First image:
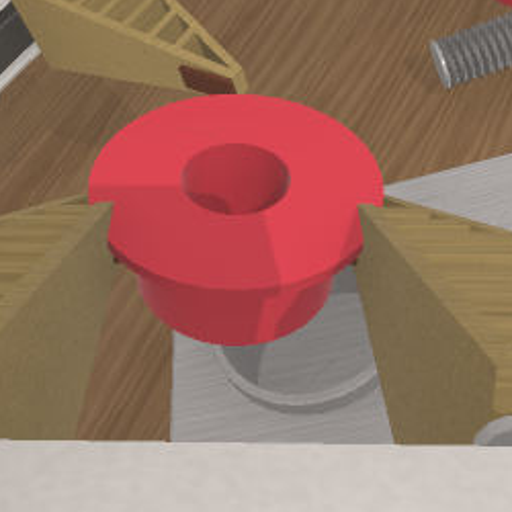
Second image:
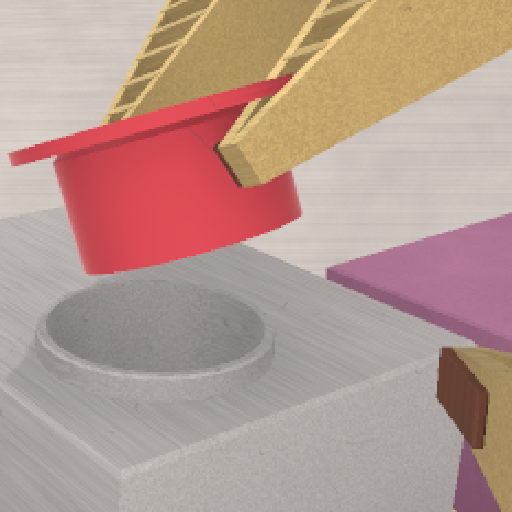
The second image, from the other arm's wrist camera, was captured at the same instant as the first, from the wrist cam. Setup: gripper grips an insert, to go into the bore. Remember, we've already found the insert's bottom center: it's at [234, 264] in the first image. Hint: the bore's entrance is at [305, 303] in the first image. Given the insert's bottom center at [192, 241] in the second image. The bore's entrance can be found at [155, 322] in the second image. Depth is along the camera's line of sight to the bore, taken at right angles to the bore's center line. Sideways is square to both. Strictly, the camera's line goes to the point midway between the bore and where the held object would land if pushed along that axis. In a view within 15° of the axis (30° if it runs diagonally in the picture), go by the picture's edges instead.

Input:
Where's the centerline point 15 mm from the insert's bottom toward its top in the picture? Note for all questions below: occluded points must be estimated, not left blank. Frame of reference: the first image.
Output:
[235, 197]

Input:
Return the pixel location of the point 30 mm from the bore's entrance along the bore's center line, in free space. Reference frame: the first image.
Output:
[249, 197]

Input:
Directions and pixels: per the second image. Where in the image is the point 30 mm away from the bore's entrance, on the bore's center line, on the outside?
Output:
[161, 133]

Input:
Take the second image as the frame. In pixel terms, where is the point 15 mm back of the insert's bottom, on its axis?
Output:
[164, 140]

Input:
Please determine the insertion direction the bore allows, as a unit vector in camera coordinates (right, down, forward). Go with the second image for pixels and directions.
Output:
[-0.02, 0.93, 0.37]

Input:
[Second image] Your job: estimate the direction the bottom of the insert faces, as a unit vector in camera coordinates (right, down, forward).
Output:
[0.27, 0.95, 0.14]

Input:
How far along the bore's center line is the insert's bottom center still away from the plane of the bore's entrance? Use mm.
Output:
15.6 mm

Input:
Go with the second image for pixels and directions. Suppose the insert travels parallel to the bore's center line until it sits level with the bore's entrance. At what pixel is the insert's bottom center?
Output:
[187, 339]

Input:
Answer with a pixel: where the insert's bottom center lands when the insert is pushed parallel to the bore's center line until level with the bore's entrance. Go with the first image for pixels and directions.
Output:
[265, 314]

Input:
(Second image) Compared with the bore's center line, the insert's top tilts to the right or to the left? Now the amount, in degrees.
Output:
left, 17°

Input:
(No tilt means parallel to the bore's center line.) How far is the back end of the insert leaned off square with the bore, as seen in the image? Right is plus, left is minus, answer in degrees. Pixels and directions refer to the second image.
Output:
-17°

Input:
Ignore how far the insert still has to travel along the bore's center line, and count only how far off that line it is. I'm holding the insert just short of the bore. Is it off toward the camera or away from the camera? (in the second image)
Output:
It's off toward the camera.

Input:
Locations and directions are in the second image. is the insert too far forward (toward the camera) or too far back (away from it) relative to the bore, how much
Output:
too far forward, 5.7 mm

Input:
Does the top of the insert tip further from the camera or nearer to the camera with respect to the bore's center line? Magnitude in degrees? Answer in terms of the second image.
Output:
further, 13°

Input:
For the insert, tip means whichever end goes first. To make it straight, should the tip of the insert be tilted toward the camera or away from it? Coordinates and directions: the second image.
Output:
The tip should be tilted 13° away from the camera.
